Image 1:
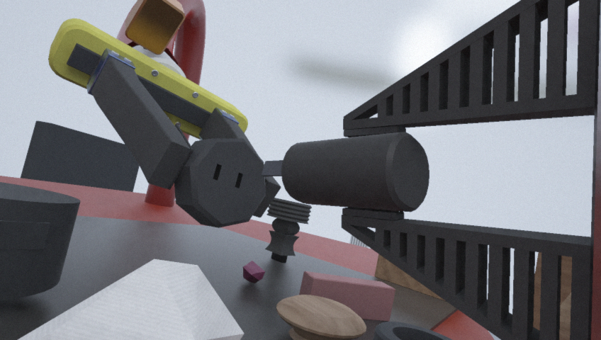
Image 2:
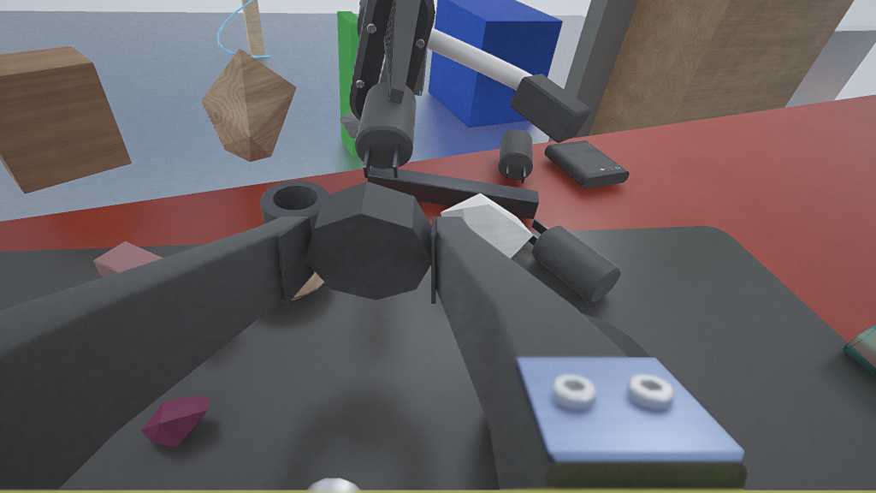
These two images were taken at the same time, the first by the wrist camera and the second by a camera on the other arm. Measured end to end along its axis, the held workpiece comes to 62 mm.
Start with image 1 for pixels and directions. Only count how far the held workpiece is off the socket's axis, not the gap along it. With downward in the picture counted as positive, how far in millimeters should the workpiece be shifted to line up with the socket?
+0.9 mm
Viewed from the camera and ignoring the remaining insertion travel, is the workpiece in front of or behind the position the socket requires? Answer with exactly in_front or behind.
behind
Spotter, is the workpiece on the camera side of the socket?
No
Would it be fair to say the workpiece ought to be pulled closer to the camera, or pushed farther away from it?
pulled
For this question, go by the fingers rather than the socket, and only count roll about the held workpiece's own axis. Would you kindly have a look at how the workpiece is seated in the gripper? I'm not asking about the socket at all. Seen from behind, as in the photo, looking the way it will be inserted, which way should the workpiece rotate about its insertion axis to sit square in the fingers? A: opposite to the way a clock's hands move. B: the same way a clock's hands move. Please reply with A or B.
A
